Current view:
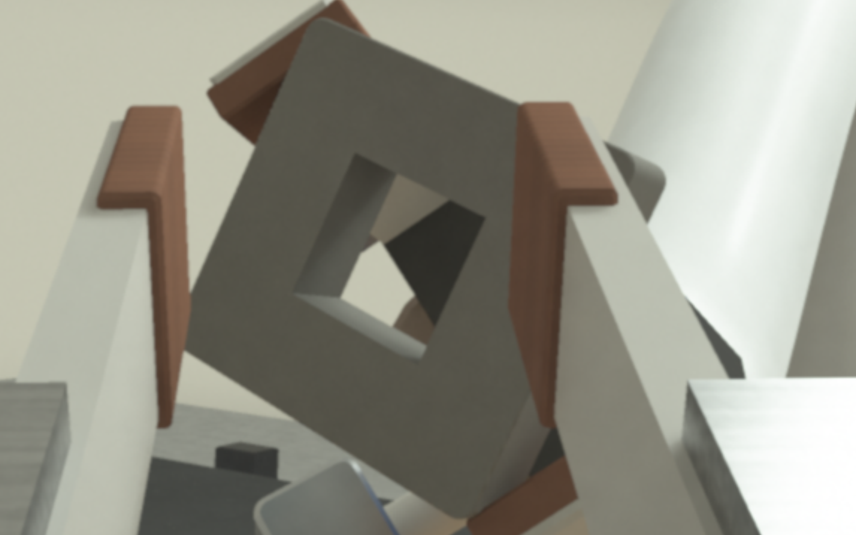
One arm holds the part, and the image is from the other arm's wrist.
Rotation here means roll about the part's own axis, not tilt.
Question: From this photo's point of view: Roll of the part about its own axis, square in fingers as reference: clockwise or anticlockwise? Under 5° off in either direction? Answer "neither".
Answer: anticlockwise

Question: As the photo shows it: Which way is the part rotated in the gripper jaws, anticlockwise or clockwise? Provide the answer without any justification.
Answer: anticlockwise
